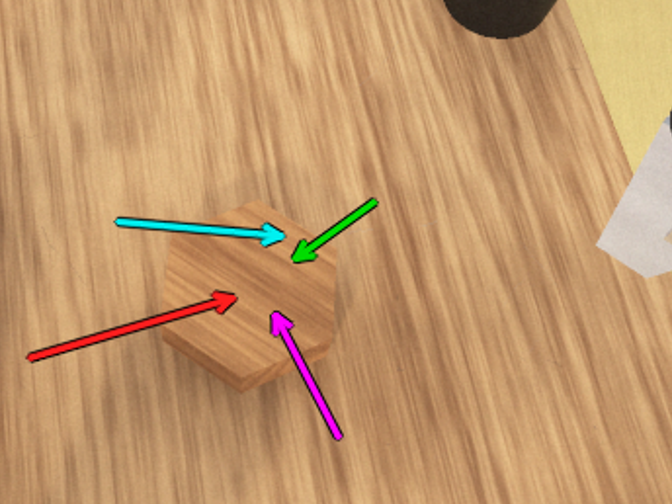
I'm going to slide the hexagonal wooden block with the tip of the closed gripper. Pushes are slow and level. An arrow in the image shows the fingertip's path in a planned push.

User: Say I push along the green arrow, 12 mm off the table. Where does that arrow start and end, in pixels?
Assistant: From [373, 202] to [295, 258]

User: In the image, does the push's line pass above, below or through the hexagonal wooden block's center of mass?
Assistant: Through it

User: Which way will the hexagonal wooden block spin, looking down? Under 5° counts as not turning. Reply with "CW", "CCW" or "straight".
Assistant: straight
